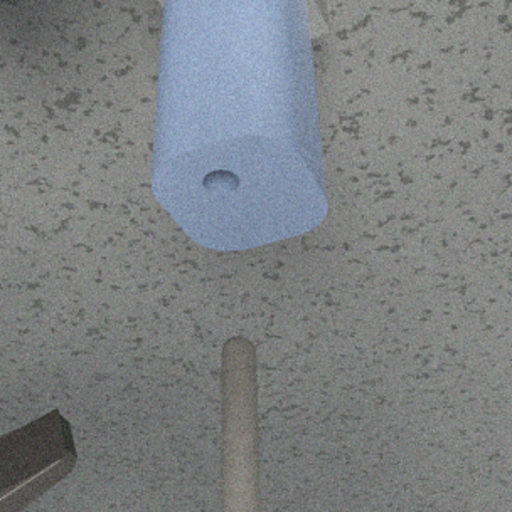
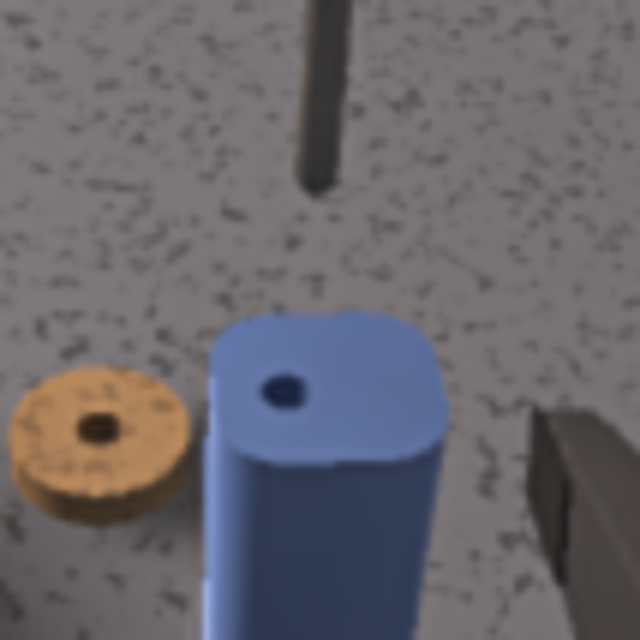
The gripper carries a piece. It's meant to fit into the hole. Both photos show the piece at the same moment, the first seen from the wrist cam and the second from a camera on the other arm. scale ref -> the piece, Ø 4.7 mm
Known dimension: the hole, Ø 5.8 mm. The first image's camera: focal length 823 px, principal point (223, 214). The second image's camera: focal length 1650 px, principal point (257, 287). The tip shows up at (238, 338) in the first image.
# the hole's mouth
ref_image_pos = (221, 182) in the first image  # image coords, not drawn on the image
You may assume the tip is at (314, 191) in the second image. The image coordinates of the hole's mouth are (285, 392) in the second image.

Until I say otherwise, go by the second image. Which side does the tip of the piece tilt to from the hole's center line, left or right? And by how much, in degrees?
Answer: Left, 0.1°
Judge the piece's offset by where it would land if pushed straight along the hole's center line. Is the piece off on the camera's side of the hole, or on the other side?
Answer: the other side
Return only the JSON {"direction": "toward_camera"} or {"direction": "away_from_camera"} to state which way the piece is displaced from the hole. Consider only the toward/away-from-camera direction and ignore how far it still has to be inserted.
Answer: {"direction": "away_from_camera"}
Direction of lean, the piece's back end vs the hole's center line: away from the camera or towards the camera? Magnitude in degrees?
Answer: Towards, 0.2°
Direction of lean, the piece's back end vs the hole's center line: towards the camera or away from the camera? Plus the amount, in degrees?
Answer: Towards, 0.2°
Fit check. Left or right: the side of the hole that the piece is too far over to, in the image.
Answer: Right
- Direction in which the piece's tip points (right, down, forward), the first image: [0.00, -0.79, 0.61]
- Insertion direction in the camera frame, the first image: [0.00, -0.79, 0.62]
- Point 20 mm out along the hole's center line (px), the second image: (294, 254)
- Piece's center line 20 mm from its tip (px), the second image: (327, 24)
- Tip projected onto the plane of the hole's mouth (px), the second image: (301, 381)
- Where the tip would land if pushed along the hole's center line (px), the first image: (236, 186)
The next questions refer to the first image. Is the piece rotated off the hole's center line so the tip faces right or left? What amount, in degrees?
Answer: Right, 0.2°
